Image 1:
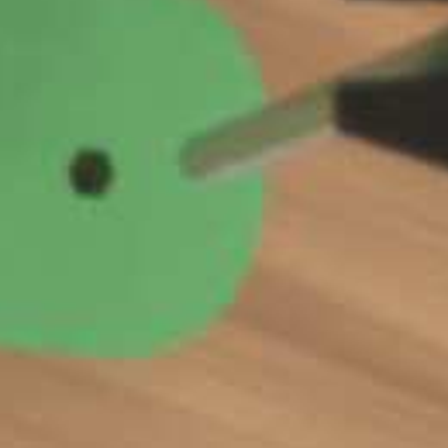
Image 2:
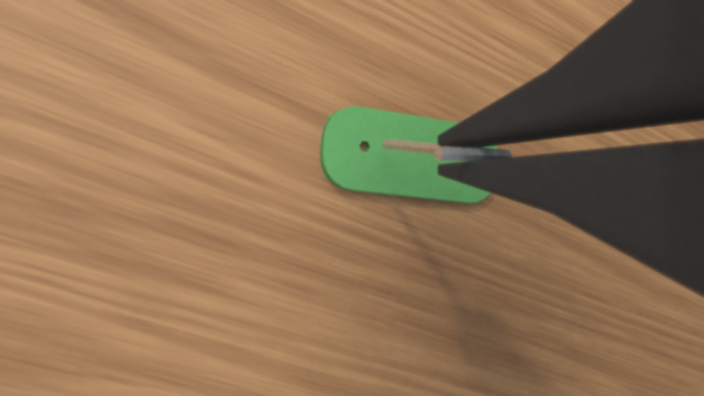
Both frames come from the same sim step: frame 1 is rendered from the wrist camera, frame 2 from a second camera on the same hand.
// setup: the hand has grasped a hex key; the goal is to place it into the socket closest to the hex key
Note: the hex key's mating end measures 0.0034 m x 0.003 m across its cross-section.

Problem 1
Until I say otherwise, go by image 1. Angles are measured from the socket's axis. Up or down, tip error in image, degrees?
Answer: Down 7.4°

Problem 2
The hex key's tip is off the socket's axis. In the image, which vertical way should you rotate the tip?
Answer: Up

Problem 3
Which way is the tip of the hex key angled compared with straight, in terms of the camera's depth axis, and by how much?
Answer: Away from the camera, 6.0°

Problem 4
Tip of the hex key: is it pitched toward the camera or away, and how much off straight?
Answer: Away, 6.0°

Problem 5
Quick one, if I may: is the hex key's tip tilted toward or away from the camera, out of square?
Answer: Away
